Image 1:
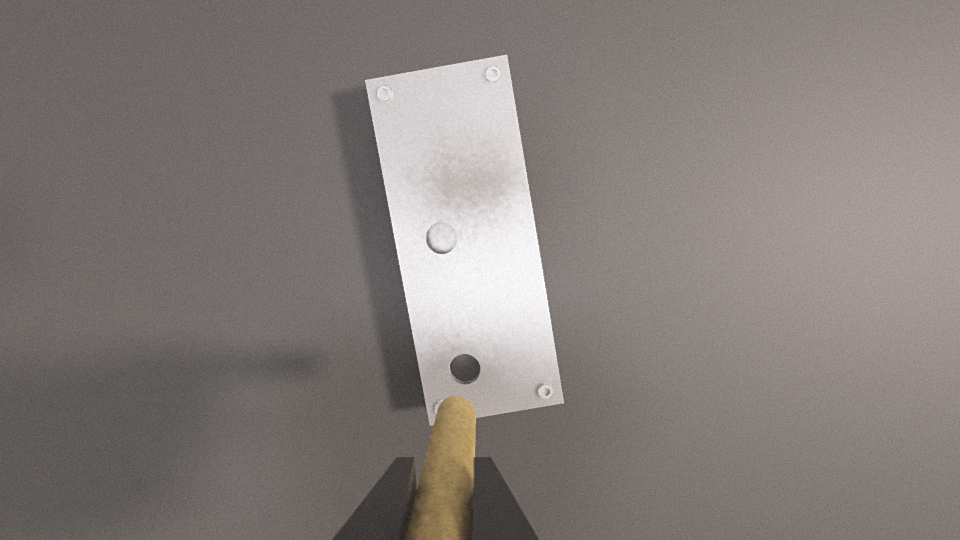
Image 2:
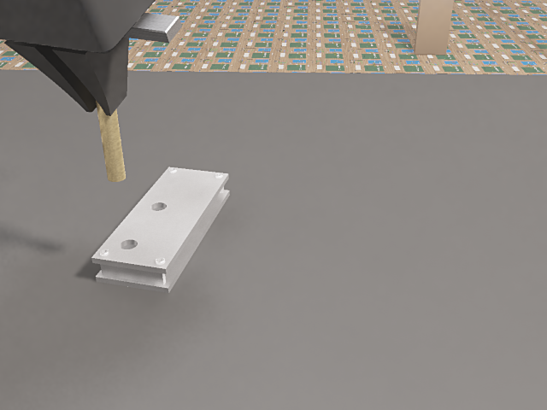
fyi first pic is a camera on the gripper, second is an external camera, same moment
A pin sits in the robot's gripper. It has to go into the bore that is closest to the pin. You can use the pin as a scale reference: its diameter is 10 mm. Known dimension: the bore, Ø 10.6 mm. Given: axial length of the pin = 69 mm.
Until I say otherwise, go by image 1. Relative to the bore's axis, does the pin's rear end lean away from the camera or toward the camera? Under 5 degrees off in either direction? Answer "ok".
ok
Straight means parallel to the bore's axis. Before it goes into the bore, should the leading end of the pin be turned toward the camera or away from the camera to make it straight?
toward
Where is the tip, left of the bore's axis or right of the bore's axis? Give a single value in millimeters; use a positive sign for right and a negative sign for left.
-1.2
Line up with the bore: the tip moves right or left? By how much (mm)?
right, 1.2 mm
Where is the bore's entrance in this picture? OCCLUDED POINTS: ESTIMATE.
(464, 369)
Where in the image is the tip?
(456, 415)
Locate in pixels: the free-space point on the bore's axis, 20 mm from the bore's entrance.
(463, 387)
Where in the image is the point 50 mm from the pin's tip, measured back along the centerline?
(442, 514)
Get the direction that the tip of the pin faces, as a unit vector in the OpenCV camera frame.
[0.00, -0.06, 1.00]
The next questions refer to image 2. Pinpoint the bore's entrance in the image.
(128, 244)
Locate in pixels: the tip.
(116, 177)
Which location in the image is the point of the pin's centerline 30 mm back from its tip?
(109, 128)
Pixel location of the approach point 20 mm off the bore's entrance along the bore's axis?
(124, 216)
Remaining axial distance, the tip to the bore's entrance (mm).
45.3 mm
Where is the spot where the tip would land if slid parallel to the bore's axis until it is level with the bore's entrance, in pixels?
(127, 243)
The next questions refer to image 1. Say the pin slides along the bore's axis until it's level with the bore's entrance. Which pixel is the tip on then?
(461, 367)
